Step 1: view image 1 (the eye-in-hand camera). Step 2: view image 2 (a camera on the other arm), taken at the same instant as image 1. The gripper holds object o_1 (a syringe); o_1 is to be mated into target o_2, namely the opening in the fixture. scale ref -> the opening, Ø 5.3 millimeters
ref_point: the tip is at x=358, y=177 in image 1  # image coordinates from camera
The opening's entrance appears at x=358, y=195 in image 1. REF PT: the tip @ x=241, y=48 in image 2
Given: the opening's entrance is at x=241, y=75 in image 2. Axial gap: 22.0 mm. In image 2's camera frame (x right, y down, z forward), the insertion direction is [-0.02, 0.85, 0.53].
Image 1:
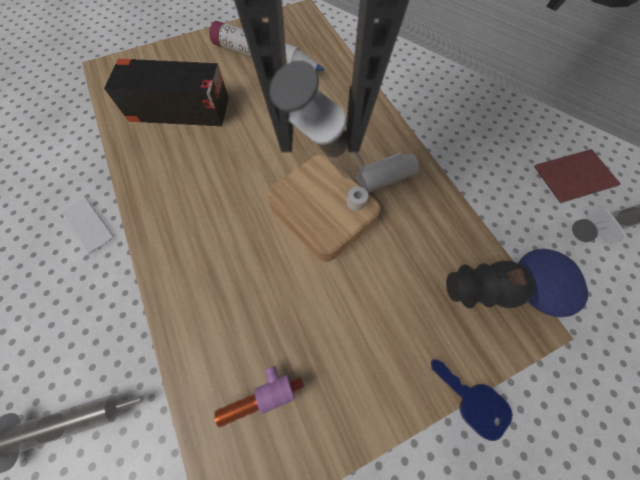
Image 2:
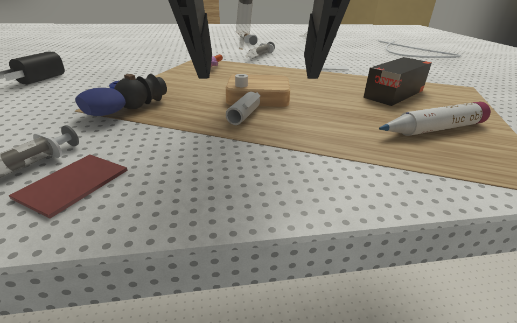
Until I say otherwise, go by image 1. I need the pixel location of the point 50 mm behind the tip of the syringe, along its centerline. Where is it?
x=325, y=131

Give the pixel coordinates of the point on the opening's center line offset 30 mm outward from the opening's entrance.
x=365, y=162

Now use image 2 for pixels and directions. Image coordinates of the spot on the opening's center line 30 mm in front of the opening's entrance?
x=241, y=39

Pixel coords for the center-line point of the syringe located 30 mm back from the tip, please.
x=244, y=12

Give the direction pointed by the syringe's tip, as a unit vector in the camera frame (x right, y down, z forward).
[-0.10, 0.99, 0.12]

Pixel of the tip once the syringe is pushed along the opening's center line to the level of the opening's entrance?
x=241, y=74

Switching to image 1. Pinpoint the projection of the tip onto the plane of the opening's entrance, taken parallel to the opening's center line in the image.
x=354, y=199

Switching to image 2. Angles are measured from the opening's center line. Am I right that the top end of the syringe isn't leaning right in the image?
No

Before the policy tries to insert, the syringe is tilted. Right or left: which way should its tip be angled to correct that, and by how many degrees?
Right, 6 degrees

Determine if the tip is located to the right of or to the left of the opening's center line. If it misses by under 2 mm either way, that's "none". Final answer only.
none

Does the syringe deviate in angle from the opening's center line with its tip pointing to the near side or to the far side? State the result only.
Near side

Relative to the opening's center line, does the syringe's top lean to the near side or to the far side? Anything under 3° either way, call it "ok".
Far side

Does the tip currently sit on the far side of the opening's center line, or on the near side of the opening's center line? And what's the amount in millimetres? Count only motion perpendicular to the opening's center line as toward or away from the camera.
Far side, 3.8 mm

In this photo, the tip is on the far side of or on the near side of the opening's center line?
Far side
